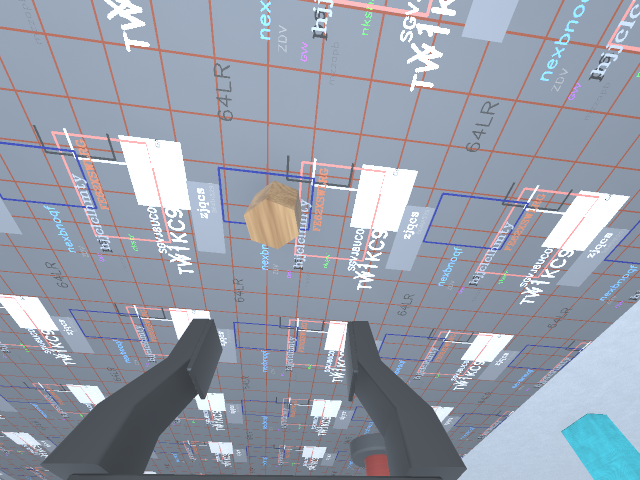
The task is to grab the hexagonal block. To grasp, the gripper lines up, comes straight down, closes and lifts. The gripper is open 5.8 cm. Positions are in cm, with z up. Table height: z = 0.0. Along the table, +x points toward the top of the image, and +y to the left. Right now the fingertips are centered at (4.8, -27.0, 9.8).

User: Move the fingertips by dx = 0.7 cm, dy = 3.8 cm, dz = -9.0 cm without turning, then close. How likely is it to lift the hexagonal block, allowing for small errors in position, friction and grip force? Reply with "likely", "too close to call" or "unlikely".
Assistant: unlikely

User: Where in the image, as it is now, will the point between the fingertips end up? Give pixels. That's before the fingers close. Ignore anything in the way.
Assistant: (245, 226)

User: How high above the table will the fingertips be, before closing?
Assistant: 0.9 cm

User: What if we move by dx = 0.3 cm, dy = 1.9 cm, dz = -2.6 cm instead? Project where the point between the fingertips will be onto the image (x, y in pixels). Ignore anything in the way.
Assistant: (253, 291)

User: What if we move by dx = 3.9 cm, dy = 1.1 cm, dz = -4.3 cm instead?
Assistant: (266, 215)

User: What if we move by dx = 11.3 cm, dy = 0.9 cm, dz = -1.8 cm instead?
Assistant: (226, 21)

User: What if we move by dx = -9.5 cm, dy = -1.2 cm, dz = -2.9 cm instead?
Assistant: (312, 383)
